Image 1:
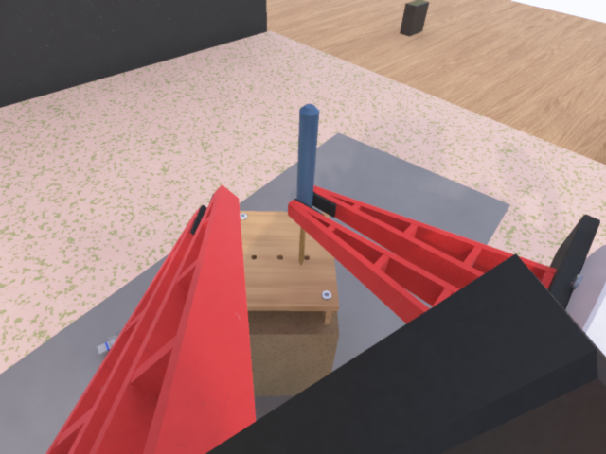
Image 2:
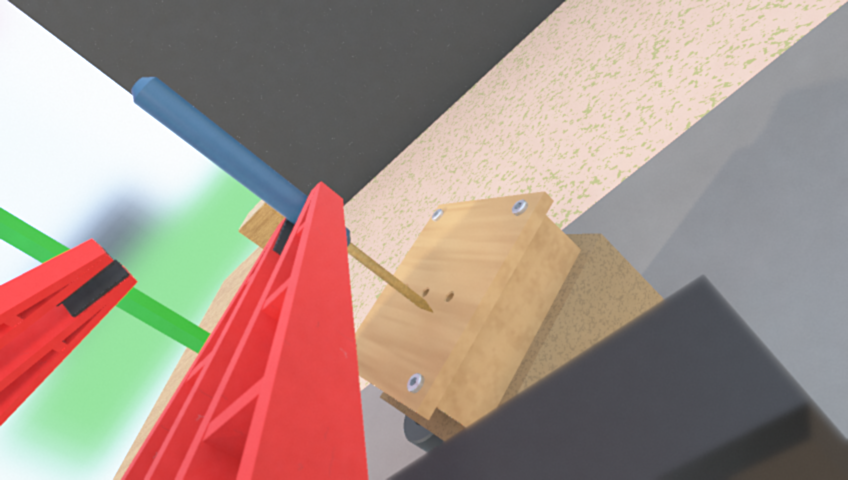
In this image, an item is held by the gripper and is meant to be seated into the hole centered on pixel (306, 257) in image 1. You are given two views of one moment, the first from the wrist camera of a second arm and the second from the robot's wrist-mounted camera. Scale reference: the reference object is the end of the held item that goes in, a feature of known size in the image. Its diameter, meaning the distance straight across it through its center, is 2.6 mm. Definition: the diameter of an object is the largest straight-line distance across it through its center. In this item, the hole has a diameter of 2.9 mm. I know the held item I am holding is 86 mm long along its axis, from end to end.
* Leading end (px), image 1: (300, 265)
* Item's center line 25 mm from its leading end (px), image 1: (302, 230)
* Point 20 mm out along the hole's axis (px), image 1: (308, 229)
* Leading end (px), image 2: (432, 312)
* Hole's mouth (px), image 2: (449, 296)
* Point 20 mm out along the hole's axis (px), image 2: (394, 252)
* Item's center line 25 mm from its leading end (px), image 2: (362, 257)
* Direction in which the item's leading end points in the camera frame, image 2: [0.71, 0.59, 0.38]
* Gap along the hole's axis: 0.2 mm
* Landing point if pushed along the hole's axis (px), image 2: (433, 312)
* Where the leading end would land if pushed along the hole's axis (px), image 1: (300, 265)

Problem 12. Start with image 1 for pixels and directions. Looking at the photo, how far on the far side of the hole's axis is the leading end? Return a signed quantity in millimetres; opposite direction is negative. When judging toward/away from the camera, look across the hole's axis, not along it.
-5.5

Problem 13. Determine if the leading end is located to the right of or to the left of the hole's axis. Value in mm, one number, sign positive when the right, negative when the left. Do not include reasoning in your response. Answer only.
-2.5
